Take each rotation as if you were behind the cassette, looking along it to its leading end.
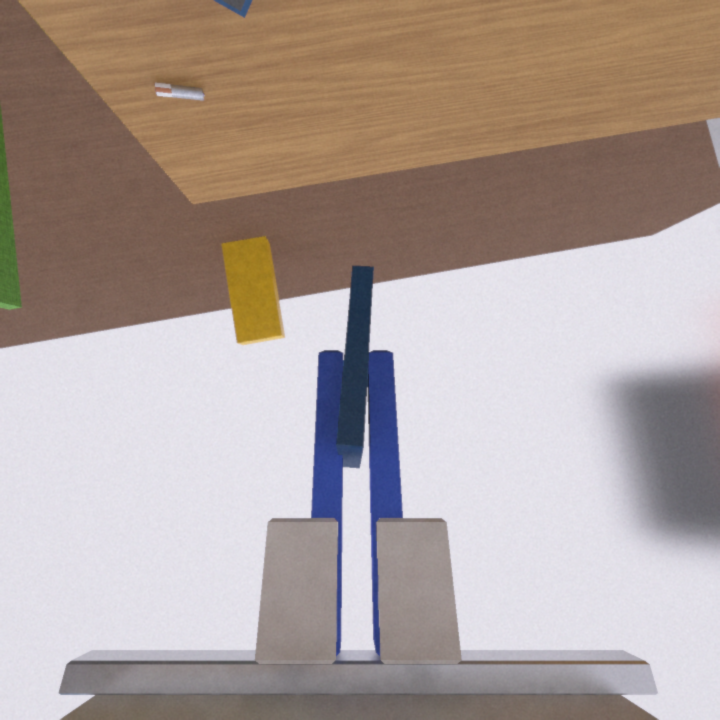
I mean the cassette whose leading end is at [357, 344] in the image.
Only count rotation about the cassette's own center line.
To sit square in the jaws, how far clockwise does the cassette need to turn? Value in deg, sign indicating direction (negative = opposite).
4.2
